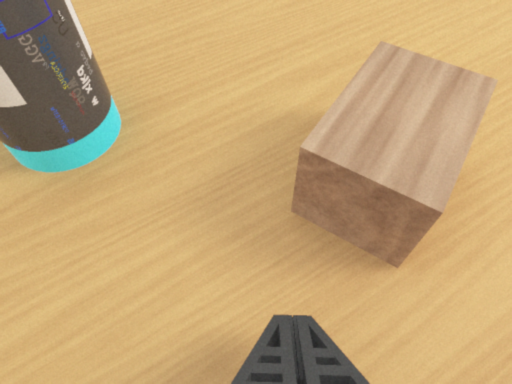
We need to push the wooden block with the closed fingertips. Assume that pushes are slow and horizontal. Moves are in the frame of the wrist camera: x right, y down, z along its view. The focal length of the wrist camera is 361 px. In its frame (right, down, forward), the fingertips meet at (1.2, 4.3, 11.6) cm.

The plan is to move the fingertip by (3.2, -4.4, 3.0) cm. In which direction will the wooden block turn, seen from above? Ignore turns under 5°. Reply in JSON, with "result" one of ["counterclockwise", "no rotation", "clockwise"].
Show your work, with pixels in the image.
The push goes from (291, 326) to (363, 189).
In the image, it goes mostly up.
The center of mass is at (389, 149). Projected to the push's height, it's at (385, 157).
The push's line passes through the center of mass.
Pushing up, through the center of mass, slides it with almost no turn.
Answer: {"result": "no rotation"}
